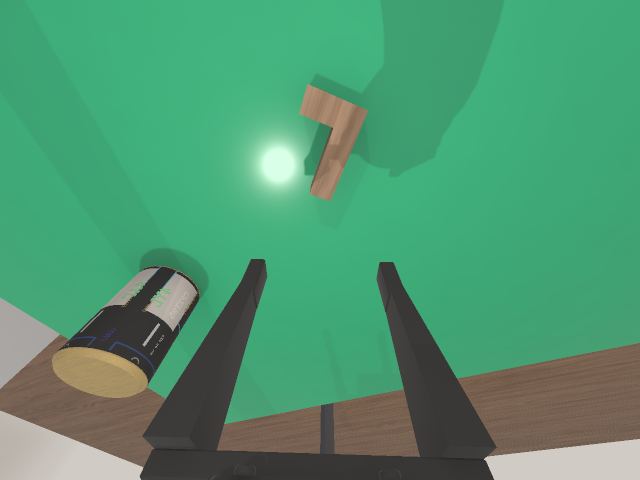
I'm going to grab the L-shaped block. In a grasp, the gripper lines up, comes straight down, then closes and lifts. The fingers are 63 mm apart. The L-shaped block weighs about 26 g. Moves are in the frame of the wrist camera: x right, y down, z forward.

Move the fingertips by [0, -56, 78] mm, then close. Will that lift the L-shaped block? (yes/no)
no
